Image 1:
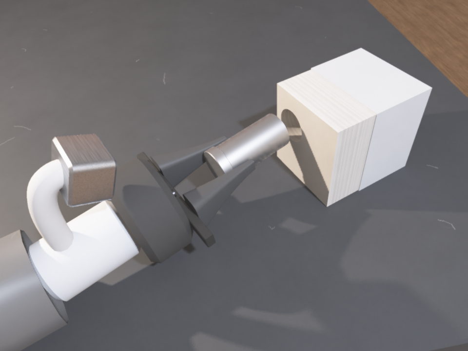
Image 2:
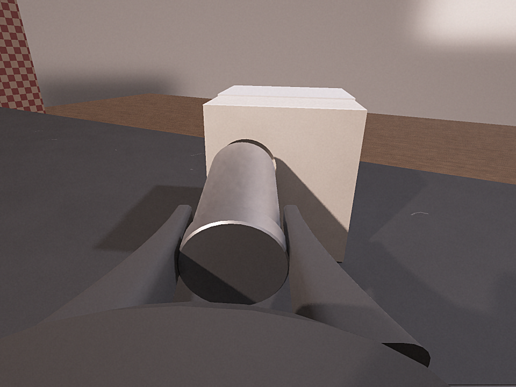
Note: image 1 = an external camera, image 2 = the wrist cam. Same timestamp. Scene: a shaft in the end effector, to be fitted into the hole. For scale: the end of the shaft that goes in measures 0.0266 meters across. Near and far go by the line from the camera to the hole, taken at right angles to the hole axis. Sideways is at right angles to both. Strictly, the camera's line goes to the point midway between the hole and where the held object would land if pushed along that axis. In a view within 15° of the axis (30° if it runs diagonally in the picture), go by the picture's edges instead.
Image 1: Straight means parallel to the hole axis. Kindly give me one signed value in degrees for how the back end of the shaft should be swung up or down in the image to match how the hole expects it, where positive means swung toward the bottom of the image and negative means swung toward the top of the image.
-8°
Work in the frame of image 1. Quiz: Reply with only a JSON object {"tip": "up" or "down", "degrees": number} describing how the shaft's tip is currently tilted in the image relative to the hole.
{"tip": "up", "degrees": 8}
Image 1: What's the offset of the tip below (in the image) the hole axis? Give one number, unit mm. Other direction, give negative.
-1.6
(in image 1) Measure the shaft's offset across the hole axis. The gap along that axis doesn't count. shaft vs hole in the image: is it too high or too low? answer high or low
high
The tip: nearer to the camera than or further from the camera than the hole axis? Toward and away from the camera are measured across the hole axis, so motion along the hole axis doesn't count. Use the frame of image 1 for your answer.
nearer
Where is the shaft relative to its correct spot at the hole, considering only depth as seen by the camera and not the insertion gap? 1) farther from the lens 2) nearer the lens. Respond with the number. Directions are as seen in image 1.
2
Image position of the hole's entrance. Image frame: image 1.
(291, 125)
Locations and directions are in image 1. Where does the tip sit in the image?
(277, 129)
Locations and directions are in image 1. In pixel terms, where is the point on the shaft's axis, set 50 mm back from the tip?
(223, 164)
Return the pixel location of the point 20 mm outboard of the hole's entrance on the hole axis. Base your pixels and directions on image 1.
(268, 135)
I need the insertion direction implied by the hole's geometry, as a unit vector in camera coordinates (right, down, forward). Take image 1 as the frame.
[0.87, -0.41, 0.28]
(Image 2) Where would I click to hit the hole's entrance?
(246, 168)
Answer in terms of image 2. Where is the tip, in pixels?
(242, 172)
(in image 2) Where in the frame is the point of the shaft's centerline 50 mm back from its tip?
(234, 250)
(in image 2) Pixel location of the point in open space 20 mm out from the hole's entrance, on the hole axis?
(239, 185)
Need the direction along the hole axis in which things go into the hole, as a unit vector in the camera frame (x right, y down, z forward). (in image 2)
[0.10, -0.41, 0.91]
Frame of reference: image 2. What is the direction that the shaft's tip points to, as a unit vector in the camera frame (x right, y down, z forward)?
[0.00, -0.49, 0.87]
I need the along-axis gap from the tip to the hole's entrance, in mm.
12.3 mm
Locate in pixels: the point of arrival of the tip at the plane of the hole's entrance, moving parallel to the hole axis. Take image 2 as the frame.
(246, 163)
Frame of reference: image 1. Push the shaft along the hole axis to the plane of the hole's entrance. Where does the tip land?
(291, 123)
